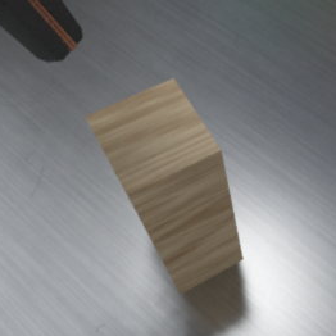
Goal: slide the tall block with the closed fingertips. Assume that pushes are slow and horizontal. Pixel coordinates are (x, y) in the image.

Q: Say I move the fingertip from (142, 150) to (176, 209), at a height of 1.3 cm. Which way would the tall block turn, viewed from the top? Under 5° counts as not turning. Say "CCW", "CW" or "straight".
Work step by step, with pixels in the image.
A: In the image, it goes mostly down.
The center of mass is at (177, 199). Projected to the push's height, it's at (190, 233).
The push's line passes through the center of mass.
Pushing down, through the center of mass, slides it with almost no turn.
Answer: straight
